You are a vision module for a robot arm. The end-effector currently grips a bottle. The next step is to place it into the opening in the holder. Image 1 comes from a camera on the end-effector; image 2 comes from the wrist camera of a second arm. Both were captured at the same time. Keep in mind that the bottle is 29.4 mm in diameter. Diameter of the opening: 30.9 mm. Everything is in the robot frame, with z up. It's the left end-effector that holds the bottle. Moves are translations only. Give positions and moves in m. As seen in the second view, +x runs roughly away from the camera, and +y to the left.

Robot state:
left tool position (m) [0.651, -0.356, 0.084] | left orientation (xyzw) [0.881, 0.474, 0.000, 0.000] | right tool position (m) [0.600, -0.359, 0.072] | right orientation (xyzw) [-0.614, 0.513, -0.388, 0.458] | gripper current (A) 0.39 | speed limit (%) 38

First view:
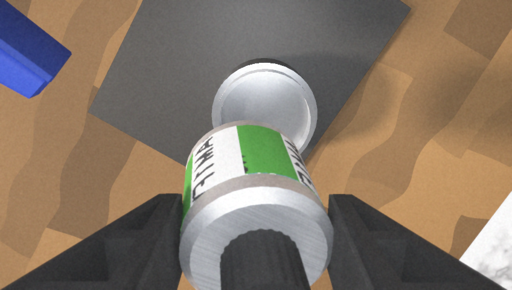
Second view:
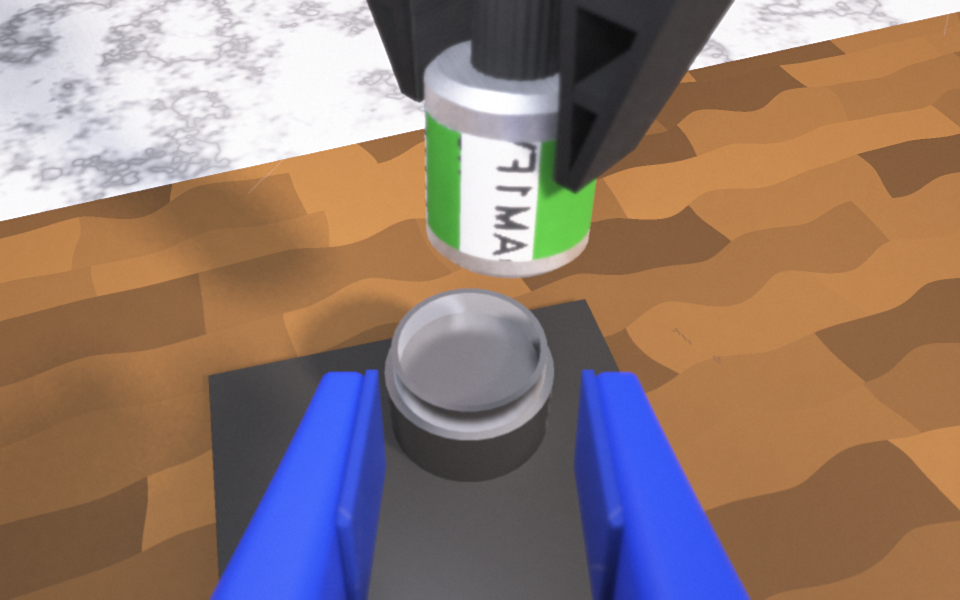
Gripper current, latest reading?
0.39 A

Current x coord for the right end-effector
0.600 m

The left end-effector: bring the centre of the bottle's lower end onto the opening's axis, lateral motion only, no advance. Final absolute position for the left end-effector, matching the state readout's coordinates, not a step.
[0.651, -0.349, 0.084]

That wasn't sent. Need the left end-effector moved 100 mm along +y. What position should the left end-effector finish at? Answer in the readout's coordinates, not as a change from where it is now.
[0.651, -0.256, 0.084]
